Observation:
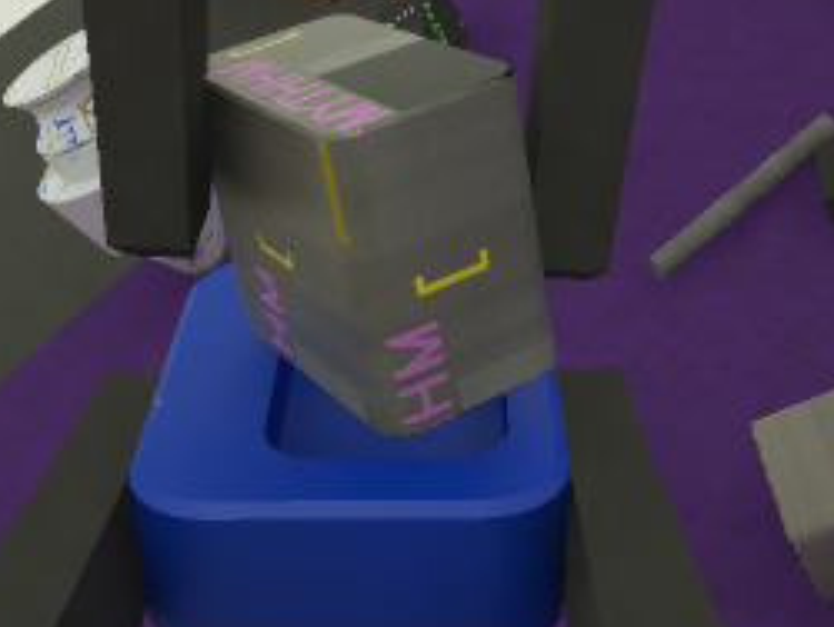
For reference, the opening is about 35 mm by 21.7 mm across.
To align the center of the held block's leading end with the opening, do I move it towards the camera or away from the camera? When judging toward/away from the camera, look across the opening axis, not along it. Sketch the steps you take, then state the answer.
Leading end at [393, 343], opening at [390, 357]
Gap along the axis ≈ 3.9 mm
Pushed straight in, it lands at [394, 380]
Its miss has a component of 23.2 px towards the camera
Scale that way ≈ 5.29 px/mm
Offset = 23.2 / 5.29 = 4.4 mm
Answer: away
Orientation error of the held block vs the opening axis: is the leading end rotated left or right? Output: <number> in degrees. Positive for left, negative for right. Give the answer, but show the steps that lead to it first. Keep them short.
Leading end at [393, 343]
20 mm back along its center line: [351, 140]
If it were straight, that would be at [387, 138]
The difference has a component of 36.0 px left
At about 11.75 px/mm, that's 36.0 / 11.75 = 3.1 mm
Its tail end leans asin(3.1 / 20) = 9° that way, so its leading end points right
Answer: -9
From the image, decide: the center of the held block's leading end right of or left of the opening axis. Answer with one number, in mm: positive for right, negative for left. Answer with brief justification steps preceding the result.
Leading end at [393, 343], opening at [390, 357]
Gap along the axis ≈ 3.9 mm
Pushed straight in, it lands at [394, 380]
Its miss has a component of 3.7 px right
Scale that way ≈ 10.5 px/mm
Offset = 3.7 / 10.5 = 0.4 mm
Answer: +0.4
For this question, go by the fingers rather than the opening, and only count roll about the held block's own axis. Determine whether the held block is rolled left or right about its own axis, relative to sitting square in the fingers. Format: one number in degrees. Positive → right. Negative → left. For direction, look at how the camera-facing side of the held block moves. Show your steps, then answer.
Across its leading end, its midline runs from [310, 380] to [473, 309]
Square in the fingers, that would run from [300, 357] to [488, 329]
So it's rolled about 31° right
Answer: +31
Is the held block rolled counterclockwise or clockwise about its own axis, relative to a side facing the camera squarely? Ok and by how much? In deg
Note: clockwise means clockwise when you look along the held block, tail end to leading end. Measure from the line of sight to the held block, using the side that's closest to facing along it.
24° counterclockwise
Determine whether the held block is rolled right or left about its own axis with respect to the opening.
right
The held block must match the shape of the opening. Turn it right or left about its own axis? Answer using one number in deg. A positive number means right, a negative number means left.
-31
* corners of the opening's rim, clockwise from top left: [294, 277], [496, 275], [511, 457], [258, 459]
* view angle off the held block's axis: 62°
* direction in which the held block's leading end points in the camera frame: [0.17, 0.85, 0.49]
